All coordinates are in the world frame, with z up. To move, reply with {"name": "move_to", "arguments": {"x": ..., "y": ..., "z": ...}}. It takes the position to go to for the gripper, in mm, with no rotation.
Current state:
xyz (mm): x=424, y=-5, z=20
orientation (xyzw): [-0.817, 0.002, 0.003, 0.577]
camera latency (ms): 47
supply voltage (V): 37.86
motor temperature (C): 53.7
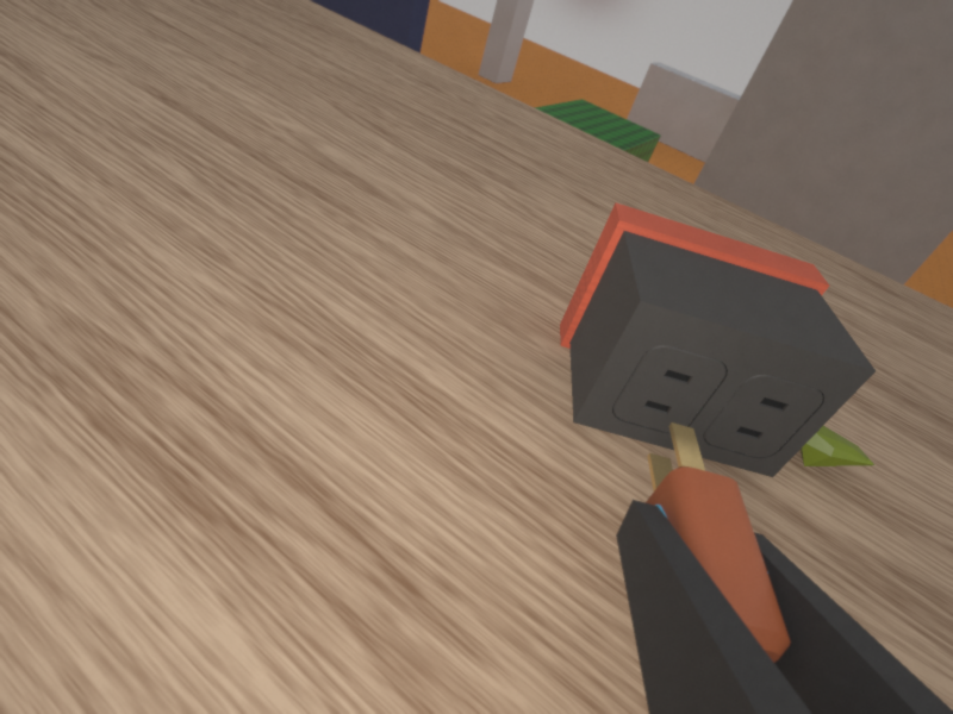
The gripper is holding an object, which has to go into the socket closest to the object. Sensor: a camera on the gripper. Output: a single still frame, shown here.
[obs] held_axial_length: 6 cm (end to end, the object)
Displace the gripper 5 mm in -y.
{"name": "move_to", "arguments": {"x": 424, "y": -10, "z": 20}}
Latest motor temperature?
53.7 C
